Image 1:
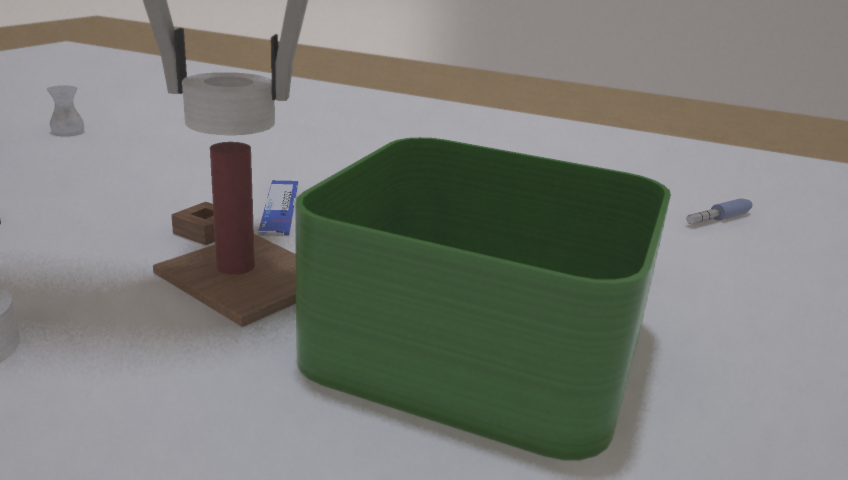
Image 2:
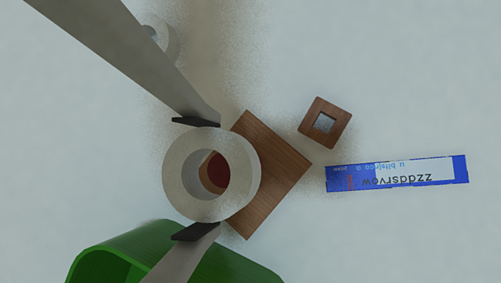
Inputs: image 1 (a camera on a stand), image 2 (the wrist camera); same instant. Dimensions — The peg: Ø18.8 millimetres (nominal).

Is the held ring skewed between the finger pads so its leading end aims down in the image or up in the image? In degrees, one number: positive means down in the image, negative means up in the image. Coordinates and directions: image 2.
0
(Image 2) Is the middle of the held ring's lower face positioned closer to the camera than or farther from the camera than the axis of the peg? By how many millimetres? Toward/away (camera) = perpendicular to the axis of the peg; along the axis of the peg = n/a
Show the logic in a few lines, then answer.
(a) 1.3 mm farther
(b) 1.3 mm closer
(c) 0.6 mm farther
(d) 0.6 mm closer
Image 2: leading end at (219, 171), peg at (224, 170)
Image 1: leading end at (230, 123), peg at (230, 147)
Let g be the gap along the axis, d the offset away from image 2's camera, and s the offset downward in image 2
s ≈ 0.5 mm
In image 2 it looks 2.2 mm out along the axis: 0.3 g + 0.95 d = 2.2
In image 1 it looks 11.2 mm out along the axis: 0.95 g - 0.3 d - 0.02 s = 11.2
Solving: g = 11.4 mm, d = -1.3 mm
Answer: b
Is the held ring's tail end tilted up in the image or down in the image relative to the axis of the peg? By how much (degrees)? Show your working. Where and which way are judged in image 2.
Leading end at (219, 171)
10 mm back along its center line: (212, 173)
If it were straight, that would be at (212, 173)
The difference has a component of 0.0 px up in the image
At about 2.24 px/mm, that's 0.0 / 2.24 = 0.0 mm
Its tail end leans asin(0.0 / 10) = 0° that way
Answer: 0°
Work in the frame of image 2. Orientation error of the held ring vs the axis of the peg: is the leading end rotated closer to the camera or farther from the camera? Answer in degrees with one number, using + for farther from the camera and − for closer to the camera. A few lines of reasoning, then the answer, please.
If it were straight, the held ring would be seen about 18° from end-on
It's seen about 19° from end-on
Its tail end leans 19 - 18 = 1° farther from the camera, so its leading end points closer to the camera
Answer: -1
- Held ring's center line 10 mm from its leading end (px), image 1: (229, 101)
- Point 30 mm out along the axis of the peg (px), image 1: (227, 83)
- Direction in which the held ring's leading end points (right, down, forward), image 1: [-0.07, 0.91, 0.41]
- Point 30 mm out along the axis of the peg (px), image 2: (202, 173)
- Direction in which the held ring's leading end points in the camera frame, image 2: [0.22, 0.04, 0.97]
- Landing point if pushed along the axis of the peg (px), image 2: (226, 170)
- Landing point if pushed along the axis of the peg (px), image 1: (231, 146)
